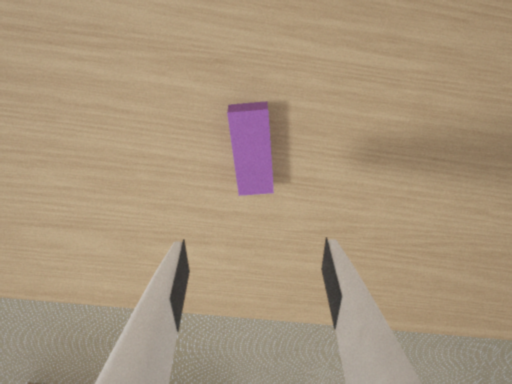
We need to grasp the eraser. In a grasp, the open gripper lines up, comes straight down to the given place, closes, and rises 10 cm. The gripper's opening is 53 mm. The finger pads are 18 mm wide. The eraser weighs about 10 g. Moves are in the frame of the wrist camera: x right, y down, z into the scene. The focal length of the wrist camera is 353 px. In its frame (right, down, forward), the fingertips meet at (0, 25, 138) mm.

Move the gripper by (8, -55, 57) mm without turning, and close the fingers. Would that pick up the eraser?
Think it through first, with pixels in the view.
Open fingertips: (222, 137) and (318, 135)
Their height above the table: 6 mm
Way in: clear.
The fingers overlap it by 6 mm from their tips.
Width at the pads: 21 mm
Once gripped, the pads press on it head-on.
Weight: about 10 g
Center of mass: (252, 151), 9 mm horizontally from the middle of where it's gripped
The pads can hold that.
Answer: Yes

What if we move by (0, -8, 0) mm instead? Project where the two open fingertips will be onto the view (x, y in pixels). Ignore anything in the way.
(187, 235) and (323, 233)

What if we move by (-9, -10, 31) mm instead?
(181, 222) and (292, 220)
